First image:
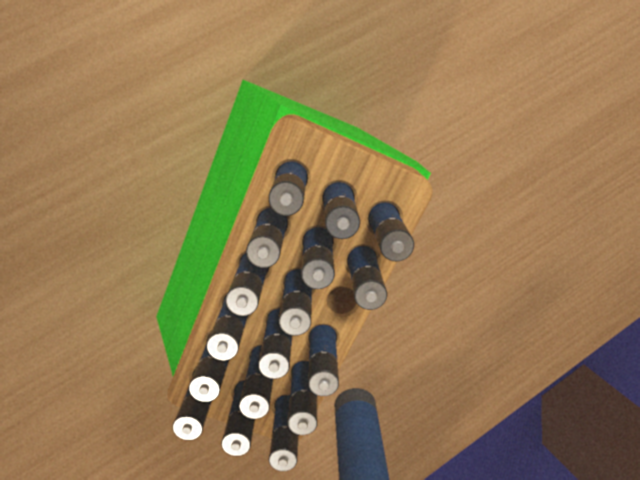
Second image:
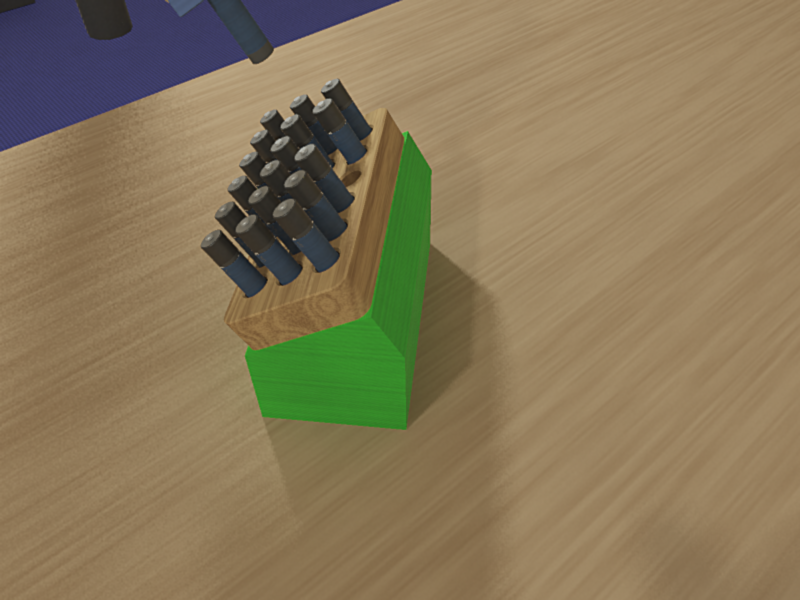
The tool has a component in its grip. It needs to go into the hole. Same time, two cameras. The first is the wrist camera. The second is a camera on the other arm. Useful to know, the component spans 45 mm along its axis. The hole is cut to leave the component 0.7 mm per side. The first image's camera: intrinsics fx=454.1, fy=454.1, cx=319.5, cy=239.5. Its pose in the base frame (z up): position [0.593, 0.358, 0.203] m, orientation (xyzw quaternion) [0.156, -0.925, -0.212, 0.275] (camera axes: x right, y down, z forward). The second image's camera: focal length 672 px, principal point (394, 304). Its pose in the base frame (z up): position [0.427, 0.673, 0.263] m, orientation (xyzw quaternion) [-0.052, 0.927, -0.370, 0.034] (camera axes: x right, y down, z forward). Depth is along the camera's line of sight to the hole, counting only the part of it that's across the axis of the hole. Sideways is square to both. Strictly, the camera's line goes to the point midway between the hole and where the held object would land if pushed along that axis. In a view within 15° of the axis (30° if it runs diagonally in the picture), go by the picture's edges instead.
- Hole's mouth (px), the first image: (342, 301)
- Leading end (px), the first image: (354, 403)
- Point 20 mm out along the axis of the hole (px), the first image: (345, 328)
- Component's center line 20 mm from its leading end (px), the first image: (362, 470)
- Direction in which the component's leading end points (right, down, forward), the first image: [-0.02, -0.38, 0.93]
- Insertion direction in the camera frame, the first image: [-0.01, -0.34, 0.94]
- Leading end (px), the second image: (263, 56)
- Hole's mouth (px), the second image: (349, 177)
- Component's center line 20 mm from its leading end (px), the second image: (232, 11)
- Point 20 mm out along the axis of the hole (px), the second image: (324, 143)
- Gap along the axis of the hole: 62.3 mm
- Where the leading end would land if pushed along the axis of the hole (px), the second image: (347, 174)
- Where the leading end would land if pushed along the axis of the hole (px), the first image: (341, 293)

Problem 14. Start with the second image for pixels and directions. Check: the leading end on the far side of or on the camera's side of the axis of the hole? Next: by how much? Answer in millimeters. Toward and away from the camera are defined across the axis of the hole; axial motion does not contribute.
Far side, 3.5 mm

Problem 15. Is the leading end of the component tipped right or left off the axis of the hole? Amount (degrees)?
Left, 0.3 deg

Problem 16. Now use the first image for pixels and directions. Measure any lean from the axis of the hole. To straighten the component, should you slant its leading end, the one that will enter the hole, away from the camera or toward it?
away

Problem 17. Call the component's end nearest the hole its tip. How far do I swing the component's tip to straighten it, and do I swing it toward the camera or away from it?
2.6°, away from the camera

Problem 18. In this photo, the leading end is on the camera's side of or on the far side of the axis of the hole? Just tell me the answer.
Camera's side

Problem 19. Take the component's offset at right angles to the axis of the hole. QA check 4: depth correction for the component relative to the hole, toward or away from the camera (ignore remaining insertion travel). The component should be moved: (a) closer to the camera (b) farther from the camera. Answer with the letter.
b
